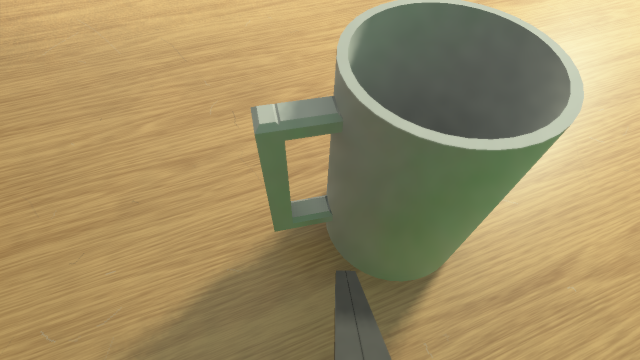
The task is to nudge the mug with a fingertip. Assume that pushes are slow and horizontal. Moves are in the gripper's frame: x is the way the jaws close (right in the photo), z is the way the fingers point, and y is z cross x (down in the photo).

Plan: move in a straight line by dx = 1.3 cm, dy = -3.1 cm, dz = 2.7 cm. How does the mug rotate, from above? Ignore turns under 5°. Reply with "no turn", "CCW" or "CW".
CW

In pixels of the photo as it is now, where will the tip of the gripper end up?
(374, 182)

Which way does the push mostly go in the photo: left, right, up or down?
up

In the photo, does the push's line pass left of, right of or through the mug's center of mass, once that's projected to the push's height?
Left of it

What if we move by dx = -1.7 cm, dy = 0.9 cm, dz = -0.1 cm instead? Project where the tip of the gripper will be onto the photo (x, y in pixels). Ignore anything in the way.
(294, 301)

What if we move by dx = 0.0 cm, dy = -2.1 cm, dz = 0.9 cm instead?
(345, 213)

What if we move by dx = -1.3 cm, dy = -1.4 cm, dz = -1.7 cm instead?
(306, 253)

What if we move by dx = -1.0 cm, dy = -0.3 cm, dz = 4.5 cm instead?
(316, 232)
